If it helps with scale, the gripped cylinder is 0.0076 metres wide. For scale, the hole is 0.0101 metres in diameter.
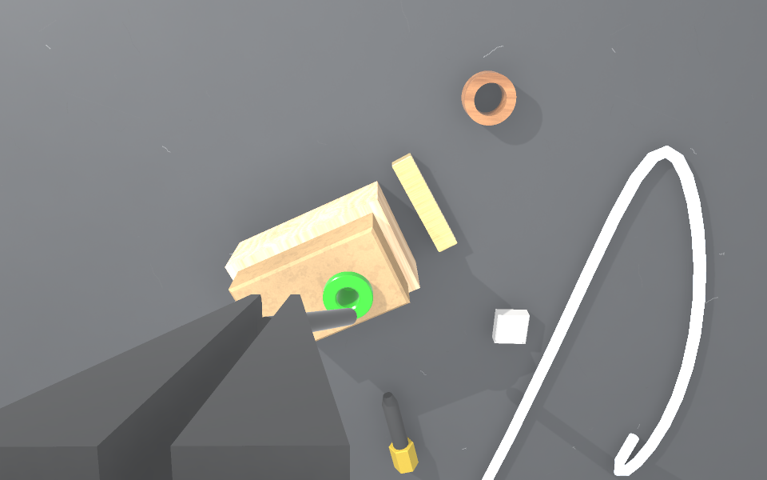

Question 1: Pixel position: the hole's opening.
(347, 298)
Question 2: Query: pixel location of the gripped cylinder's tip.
(348, 316)
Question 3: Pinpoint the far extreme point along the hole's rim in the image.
(347, 308)
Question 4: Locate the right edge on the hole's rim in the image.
(359, 299)
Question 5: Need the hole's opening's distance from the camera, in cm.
25.4 cm
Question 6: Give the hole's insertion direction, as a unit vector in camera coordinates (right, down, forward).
[-0.01, -0.37, 0.93]
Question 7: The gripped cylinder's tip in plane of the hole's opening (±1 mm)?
No
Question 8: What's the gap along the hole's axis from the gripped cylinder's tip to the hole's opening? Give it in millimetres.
6.5 mm
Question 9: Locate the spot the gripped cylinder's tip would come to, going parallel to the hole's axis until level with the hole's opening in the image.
(349, 309)
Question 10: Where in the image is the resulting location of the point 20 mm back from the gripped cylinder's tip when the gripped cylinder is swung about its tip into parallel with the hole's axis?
(346, 340)
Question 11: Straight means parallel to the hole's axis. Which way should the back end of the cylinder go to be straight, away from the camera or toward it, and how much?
Away from the camera, 24 degrees.
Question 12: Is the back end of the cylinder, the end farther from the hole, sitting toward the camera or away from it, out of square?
Toward the camera
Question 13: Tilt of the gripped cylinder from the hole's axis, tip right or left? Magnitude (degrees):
21° right
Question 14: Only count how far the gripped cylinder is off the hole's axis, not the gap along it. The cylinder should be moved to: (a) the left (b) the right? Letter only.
a
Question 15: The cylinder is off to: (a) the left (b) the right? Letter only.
b
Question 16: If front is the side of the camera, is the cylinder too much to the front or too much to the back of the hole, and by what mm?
Too much to the back, 5.4 mm.
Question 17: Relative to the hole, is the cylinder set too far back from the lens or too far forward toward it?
Too far back from the lens, 5.4 mm.
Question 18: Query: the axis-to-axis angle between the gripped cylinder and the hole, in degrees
32
